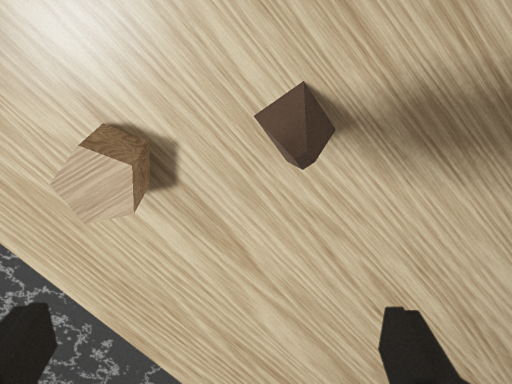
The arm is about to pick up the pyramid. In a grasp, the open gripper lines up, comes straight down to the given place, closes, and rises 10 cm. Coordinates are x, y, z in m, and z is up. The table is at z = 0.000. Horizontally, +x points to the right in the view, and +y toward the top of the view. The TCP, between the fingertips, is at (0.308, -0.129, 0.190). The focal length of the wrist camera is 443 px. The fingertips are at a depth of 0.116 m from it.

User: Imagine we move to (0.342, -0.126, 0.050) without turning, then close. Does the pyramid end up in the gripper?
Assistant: Yes

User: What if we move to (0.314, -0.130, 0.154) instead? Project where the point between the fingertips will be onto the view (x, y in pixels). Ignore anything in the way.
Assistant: (245, 256)

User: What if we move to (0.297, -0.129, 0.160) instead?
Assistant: (193, 260)

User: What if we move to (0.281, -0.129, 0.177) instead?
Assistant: (130, 293)

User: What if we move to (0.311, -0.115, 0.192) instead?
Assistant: (228, 287)
